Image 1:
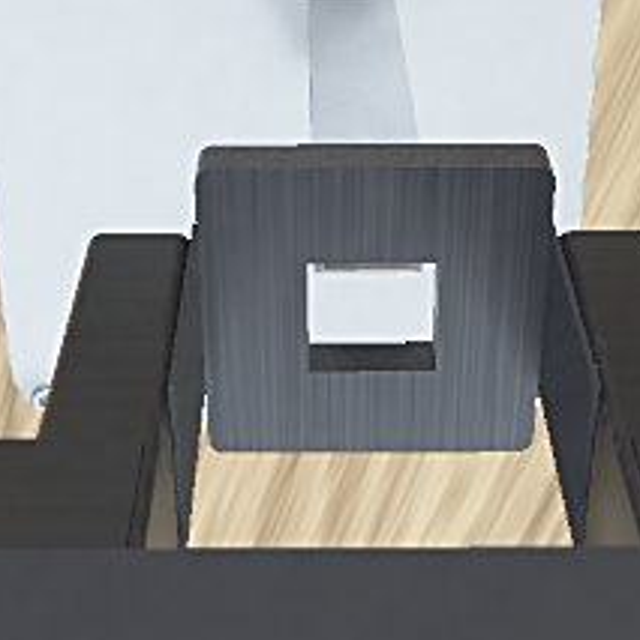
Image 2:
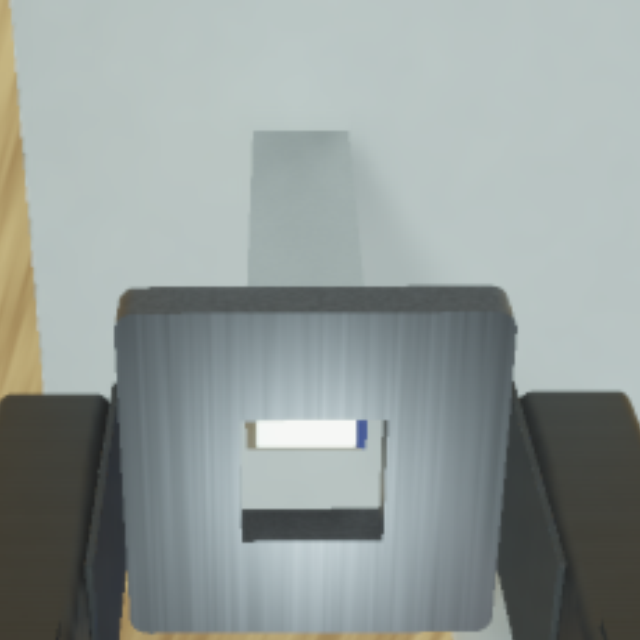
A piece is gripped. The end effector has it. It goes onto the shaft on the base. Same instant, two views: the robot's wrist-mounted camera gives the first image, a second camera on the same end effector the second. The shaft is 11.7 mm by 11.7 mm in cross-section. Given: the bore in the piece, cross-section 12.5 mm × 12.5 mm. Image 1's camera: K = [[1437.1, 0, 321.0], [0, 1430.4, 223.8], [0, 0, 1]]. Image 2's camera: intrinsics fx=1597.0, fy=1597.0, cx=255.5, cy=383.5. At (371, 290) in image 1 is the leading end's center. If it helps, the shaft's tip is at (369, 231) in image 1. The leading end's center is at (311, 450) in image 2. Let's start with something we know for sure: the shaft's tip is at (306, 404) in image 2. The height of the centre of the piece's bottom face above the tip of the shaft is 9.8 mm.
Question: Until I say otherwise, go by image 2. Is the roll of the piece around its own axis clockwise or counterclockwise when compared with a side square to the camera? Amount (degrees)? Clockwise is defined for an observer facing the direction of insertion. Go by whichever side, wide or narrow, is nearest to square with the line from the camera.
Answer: 4 degrees clockwise
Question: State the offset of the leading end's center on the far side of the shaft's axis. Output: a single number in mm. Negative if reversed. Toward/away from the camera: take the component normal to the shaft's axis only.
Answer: -1.2
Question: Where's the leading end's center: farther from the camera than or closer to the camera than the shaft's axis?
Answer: closer
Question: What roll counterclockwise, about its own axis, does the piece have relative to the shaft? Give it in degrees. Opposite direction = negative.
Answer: 0
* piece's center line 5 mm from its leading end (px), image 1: (372, 318)
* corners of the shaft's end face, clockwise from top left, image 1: (323, 192), (415, 191), (413, 269), (324, 270)
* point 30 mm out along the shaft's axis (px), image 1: (385, 401)
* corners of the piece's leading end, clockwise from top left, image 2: (117, 285), (510, 283), (483, 597), (134, 599)
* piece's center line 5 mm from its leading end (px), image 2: (313, 481)
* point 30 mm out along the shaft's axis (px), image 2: (312, 603)
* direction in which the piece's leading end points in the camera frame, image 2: [0.00, -0.50, 0.87]
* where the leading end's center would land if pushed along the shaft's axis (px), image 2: (309, 393)
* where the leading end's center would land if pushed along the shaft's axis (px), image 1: (366, 241)
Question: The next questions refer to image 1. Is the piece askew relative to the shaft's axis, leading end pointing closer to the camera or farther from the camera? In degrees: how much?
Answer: 1 degree closer
